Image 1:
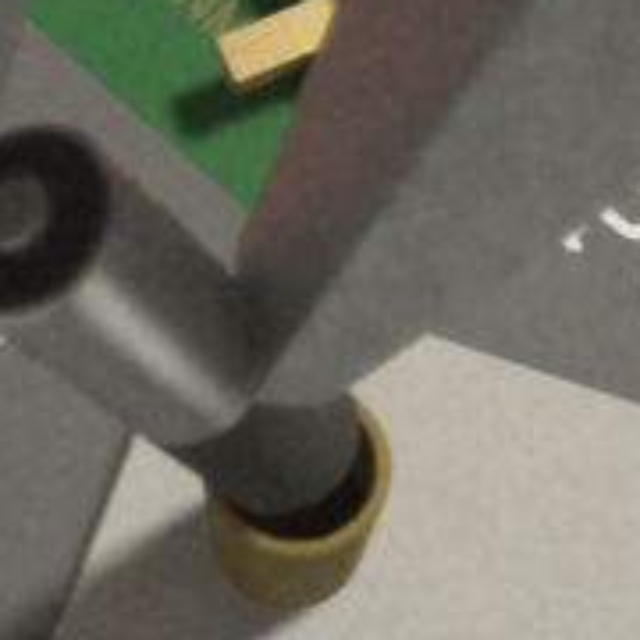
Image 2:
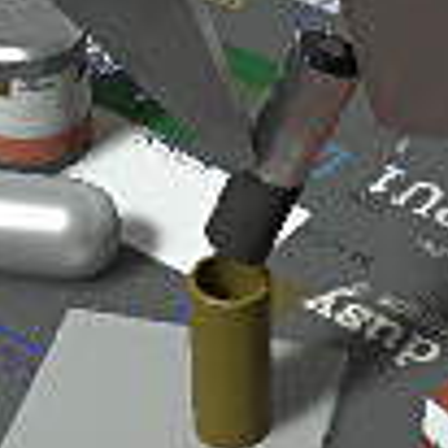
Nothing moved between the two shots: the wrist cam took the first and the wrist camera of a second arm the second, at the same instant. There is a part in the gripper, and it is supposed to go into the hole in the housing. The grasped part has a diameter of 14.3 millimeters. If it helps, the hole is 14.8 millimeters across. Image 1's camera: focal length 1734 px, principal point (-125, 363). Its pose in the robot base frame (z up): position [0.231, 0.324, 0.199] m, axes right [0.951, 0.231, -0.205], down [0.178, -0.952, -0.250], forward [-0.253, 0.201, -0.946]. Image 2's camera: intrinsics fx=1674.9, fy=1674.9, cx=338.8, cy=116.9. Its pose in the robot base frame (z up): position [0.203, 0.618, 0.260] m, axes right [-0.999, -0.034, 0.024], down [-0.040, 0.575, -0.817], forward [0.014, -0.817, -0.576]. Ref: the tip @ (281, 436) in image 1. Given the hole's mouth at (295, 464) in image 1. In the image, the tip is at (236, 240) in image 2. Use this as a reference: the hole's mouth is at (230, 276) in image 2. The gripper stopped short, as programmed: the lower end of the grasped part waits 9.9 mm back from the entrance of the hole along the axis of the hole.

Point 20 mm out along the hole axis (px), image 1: (301, 417)
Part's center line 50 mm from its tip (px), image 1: (18, 218)
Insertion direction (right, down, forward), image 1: [0.21, 0.25, 0.95]
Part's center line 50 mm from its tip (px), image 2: (330, 52)
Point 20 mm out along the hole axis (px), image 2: (228, 199)
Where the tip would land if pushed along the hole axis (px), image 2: (237, 277)
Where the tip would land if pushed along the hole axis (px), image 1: (279, 458)
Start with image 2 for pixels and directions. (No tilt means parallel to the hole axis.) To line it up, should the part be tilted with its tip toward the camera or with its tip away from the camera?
Tilt it 3.5° with its tip toward the camera.
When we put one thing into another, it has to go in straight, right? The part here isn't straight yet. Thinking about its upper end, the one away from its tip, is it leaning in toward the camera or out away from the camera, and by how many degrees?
In toward the camera, 3.5 degrees.
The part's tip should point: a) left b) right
b
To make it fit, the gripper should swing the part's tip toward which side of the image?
Right
